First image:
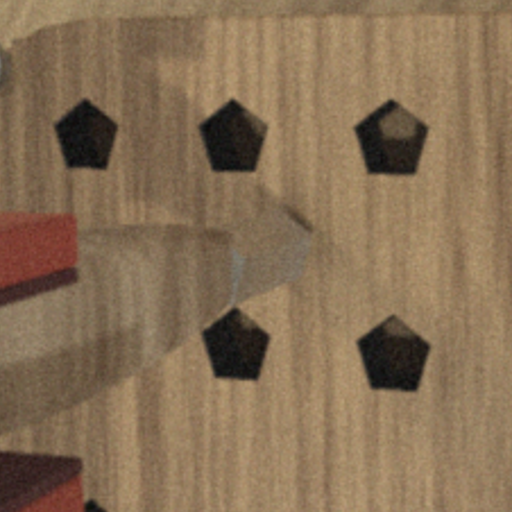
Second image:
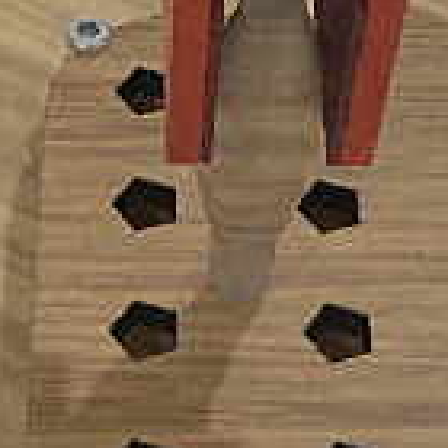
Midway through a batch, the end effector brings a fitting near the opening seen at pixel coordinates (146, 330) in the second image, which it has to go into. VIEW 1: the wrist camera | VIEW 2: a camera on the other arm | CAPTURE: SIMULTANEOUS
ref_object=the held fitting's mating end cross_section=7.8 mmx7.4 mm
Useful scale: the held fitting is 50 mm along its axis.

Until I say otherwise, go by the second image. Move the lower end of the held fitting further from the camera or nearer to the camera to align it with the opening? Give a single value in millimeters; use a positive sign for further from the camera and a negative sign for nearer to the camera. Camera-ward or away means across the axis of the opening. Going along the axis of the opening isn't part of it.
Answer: -7.6
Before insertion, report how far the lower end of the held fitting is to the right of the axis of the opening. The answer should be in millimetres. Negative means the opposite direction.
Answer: 10.8
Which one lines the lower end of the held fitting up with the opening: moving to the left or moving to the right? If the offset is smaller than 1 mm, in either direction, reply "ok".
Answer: Left
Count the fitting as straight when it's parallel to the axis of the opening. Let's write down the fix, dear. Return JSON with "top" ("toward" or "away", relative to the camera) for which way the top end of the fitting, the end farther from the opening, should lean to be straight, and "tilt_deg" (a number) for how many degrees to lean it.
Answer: {"top": "away", "tilt_deg": 3}
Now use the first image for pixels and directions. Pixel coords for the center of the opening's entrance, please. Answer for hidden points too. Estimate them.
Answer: (232, 138)
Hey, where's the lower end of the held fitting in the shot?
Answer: (282, 245)
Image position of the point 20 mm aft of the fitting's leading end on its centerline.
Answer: (146, 291)
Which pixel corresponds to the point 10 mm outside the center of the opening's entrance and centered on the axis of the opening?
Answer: (173, 147)
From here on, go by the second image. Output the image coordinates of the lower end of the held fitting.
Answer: (240, 277)
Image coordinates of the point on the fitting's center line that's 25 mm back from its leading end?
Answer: (254, 158)
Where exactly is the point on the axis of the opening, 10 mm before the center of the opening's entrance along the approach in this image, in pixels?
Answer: (147, 283)
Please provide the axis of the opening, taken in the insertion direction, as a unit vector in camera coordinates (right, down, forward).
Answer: [-0.03, 0.59, 0.81]
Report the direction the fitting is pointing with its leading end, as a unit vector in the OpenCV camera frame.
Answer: [-0.02, 0.54, 0.84]
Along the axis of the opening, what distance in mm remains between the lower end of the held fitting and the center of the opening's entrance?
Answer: 1.5 mm
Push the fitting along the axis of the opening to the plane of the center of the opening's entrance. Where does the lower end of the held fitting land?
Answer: (239, 284)
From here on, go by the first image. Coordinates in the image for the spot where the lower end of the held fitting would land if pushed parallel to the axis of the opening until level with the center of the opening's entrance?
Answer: (289, 242)
